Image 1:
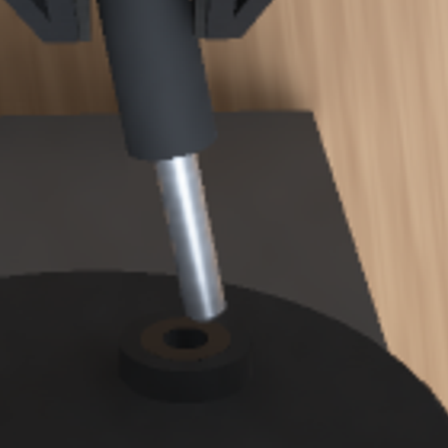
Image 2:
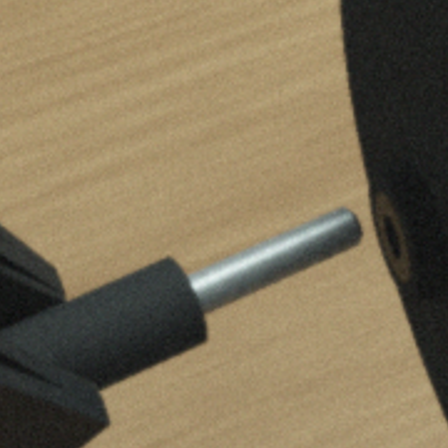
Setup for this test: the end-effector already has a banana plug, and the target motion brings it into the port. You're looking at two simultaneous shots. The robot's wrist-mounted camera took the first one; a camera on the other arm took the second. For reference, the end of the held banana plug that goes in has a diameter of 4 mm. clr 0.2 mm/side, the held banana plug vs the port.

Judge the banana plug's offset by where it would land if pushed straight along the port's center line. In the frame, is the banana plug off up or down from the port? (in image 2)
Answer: up

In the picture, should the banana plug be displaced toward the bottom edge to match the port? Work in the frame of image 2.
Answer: Yes

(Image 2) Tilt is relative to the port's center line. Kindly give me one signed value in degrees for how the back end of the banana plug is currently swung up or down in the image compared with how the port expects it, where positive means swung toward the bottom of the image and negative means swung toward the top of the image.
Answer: +8°

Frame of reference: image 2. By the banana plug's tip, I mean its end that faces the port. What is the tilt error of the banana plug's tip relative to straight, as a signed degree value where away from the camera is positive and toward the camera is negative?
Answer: +6°

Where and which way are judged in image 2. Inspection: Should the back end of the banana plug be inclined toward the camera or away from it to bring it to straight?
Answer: The back end should be inclined 6° away from the camera.
